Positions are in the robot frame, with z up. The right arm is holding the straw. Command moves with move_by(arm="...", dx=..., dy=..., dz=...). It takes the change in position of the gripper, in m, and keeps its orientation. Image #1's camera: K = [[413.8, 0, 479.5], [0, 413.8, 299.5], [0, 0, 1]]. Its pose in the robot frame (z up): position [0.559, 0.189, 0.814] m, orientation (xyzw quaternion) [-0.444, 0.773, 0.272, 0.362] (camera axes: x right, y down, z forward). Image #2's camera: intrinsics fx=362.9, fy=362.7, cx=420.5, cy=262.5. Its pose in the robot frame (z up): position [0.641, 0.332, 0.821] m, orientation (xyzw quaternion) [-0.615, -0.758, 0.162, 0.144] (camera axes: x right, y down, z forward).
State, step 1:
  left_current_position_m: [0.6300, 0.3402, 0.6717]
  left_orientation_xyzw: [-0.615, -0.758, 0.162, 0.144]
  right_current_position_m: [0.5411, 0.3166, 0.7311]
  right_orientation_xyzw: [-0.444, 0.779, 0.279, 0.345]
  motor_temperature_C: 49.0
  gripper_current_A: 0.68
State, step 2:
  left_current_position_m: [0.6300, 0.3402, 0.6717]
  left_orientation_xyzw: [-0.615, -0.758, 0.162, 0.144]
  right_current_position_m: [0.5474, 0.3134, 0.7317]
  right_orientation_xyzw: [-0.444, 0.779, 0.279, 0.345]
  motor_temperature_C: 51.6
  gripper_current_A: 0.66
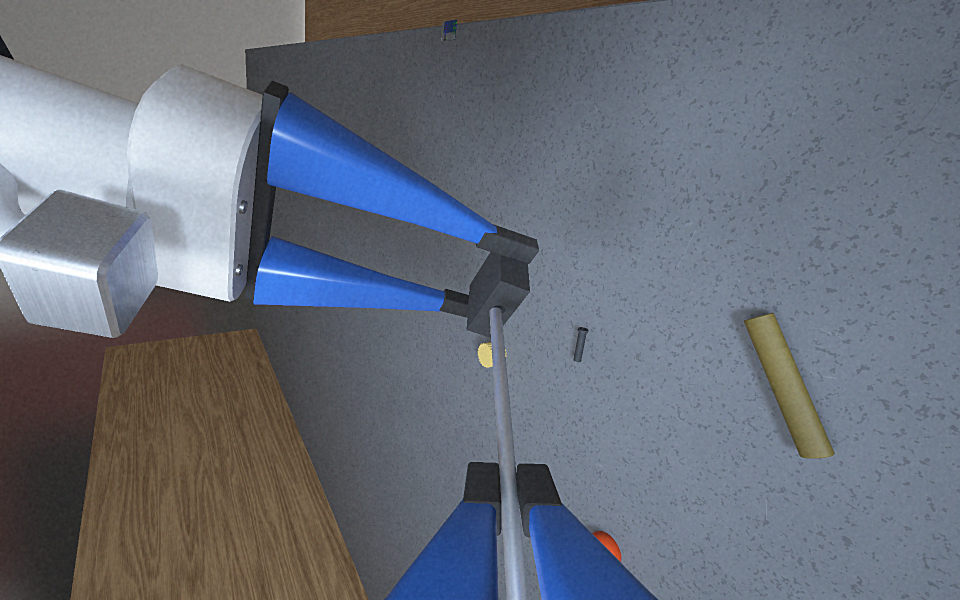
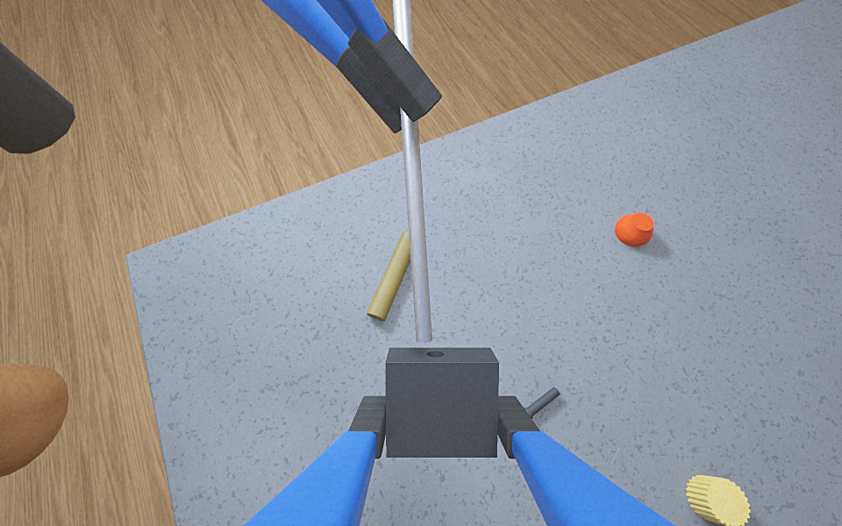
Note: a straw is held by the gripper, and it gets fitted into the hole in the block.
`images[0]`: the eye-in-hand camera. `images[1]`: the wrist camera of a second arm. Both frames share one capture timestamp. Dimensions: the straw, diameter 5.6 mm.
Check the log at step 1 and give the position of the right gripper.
[0.5411, 0.3166, 0.7311]

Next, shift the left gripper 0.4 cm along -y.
move_by(arm="left", dx=0.0000, dy=-0.0040, dz=0.0000)

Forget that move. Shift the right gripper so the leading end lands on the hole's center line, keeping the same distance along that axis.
move_by(arm="right", dx=-0.0027, dy=0.0035, dz=-0.0032)
